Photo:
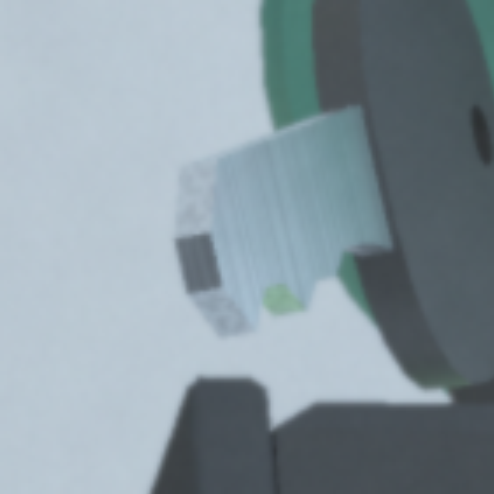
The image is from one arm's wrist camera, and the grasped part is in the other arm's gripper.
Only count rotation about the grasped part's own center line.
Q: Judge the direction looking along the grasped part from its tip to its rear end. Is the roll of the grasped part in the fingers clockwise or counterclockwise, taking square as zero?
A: Counterclockwise

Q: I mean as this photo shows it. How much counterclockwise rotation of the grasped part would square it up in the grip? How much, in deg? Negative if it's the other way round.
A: -5

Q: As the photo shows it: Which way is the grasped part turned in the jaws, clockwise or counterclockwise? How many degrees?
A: Counterclockwise, 5°

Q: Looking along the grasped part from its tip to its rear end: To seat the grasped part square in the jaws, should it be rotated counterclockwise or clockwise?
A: Clockwise
